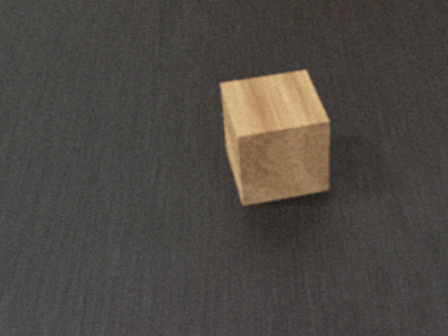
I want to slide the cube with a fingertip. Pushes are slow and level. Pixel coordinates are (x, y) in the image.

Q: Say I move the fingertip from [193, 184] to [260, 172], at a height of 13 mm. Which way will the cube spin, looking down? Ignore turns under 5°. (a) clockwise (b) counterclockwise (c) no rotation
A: b
